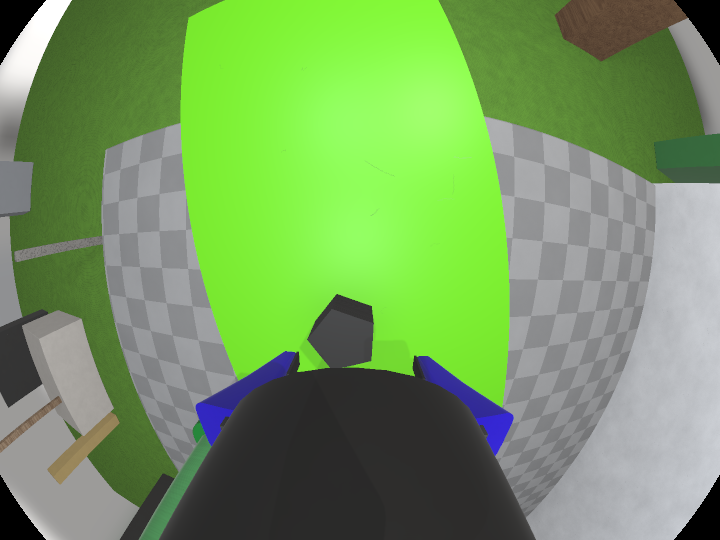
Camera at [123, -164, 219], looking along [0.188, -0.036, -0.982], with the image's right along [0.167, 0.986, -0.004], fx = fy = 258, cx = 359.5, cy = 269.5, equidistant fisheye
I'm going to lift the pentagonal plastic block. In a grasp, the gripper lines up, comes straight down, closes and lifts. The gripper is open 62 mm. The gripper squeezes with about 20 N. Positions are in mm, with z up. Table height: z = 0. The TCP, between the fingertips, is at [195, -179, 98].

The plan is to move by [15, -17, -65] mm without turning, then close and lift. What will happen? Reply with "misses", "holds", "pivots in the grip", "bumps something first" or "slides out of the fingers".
holds

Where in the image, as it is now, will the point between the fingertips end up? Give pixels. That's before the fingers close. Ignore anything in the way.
[339, 338]

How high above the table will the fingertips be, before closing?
33 mm

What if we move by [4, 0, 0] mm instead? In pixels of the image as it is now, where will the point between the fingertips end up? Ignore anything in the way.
[357, 366]

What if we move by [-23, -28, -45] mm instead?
[311, 303]
